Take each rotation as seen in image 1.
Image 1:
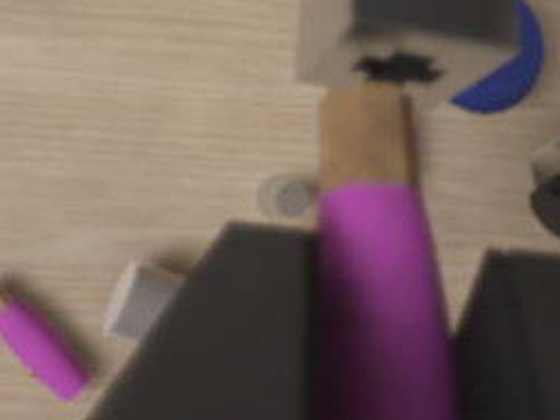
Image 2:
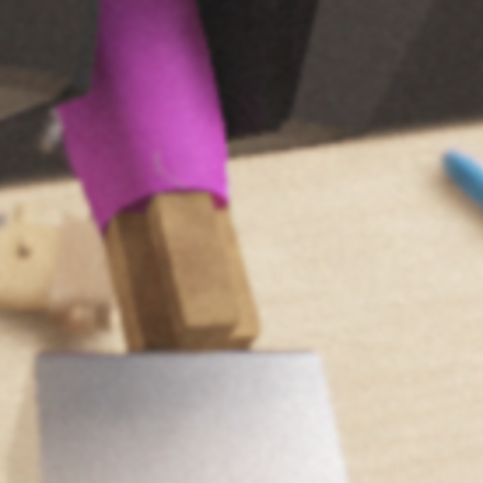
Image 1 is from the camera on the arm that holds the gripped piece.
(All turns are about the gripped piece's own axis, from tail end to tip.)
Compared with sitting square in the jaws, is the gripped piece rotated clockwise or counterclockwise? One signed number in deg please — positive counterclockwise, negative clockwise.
-11
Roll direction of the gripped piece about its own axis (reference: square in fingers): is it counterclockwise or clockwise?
clockwise
